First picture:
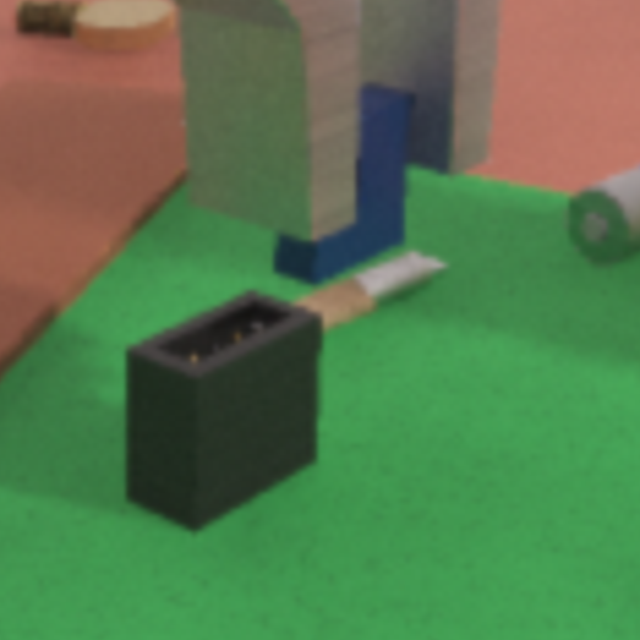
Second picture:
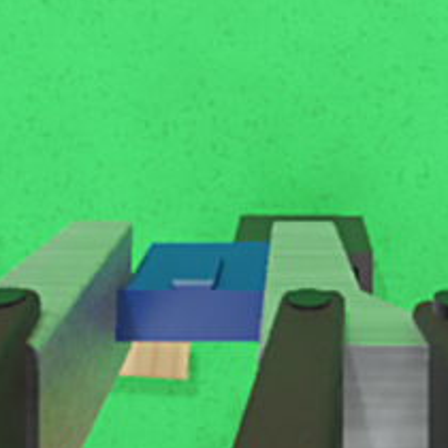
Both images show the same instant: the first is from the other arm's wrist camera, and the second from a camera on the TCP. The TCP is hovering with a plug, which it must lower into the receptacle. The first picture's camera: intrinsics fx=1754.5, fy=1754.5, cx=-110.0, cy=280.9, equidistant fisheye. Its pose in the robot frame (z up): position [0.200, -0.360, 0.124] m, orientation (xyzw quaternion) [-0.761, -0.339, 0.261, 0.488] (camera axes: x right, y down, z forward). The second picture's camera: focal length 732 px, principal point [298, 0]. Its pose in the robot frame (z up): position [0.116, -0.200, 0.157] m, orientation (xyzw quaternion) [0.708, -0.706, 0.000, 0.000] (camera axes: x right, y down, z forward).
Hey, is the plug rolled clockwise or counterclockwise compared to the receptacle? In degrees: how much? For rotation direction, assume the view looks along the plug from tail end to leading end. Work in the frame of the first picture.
0°
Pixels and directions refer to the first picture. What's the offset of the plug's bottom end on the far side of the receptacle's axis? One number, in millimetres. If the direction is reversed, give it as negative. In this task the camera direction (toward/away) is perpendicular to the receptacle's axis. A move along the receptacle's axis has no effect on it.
7.5
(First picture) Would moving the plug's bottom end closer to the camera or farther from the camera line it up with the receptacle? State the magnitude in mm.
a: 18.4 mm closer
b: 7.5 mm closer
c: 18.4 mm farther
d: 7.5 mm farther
b
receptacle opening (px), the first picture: [225, 330]
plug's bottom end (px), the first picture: [340, 259]
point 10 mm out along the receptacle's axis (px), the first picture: [226, 259]
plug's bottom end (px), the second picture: [211, 261]
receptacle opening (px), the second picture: [301, 287]
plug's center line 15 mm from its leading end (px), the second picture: [198, 298]
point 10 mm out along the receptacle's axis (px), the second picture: [301, 311]
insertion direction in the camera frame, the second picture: [0.00, 0.00, 1.00]
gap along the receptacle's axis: 7.3 mm
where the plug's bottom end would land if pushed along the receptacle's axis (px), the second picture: [216, 246]
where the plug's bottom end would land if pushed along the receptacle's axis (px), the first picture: [338, 310]
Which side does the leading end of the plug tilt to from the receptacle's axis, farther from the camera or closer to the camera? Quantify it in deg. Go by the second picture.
0°
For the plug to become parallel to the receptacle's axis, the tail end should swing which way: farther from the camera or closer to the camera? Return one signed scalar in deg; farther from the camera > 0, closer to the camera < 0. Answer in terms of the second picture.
0
